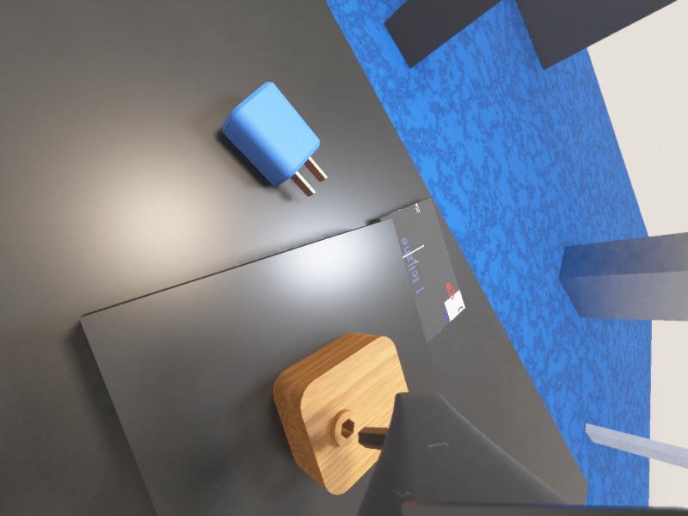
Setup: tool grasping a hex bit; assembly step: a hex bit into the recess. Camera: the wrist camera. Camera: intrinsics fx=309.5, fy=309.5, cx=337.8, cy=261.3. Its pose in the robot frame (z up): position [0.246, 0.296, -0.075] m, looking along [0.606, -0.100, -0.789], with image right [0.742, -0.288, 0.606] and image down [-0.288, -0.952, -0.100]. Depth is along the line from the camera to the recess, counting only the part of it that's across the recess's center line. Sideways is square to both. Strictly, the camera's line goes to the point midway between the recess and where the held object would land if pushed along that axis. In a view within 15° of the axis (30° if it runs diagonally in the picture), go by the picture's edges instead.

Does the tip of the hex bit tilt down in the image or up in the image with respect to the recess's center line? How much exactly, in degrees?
Down, 11°
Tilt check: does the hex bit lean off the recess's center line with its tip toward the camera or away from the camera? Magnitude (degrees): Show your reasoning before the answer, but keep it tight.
Tip at (364, 437)
10 mm back along its center line: (381, 438)
If it were straight, that would be at (385, 448)
The difference has a component of 5.6 px toward the camera
At about 2.21 px/mm, that's 5.6 / 2.21 = 2.5 mm
Its back end leans asin(2.5 / 10) = 14° that way, so its tip points away from the camera
Answer: Away, 14°
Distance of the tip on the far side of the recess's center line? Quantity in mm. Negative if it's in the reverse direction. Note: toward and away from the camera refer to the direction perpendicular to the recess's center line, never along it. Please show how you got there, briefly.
Tip at (364, 437), recess at (347, 428)
Gap along the axis ≈ 8.9 mm
Pushed straight in, it lands at (347, 428)
Its miss has a component of 0.1 px toward the camera
Scale that way ≈ 2.07 px/mm
Offset = 0.1 / 2.07 = 0.0 mm
Answer: 0.0
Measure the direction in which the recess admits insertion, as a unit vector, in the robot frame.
[0.00, 0.00, -1.00]
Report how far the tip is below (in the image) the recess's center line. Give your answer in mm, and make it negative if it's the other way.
0.0
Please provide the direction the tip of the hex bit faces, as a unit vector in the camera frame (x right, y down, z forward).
[-0.48, 0.39, 0.78]
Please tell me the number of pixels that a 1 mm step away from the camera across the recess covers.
2.1
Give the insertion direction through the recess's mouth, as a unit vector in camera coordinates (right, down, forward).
[-0.61, 0.10, 0.79]
